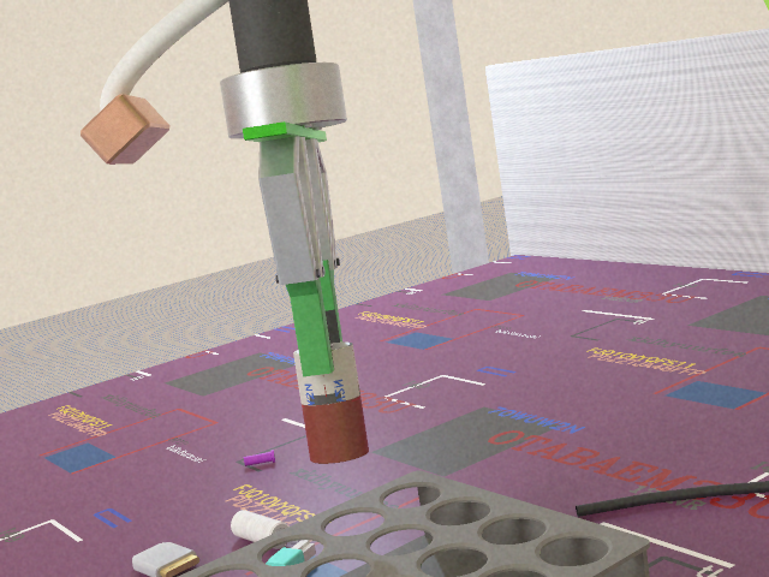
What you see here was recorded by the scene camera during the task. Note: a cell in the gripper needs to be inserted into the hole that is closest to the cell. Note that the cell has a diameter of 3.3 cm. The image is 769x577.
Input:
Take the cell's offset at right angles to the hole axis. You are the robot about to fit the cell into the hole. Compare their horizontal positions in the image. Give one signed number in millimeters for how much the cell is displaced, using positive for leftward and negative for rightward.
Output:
+1.6 mm
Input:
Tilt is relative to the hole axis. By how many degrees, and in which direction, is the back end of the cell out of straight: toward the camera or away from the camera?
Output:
6°, away from the camera
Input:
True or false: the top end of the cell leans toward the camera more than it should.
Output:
False
